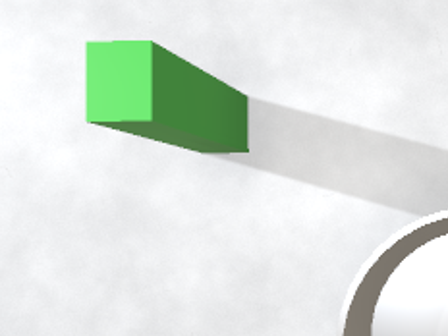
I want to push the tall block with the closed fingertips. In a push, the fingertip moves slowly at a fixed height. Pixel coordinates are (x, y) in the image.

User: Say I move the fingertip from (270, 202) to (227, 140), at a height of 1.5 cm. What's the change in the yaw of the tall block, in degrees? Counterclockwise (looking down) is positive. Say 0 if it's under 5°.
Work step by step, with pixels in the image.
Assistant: In the image, it goes mostly up.
The center of mass is at (181, 106). Projected to the push's height, it's at (213, 119).
The push's line passes through the center of mass.
Pushing up, through the center of mass, slides it with almost no turn.
Answer: 0
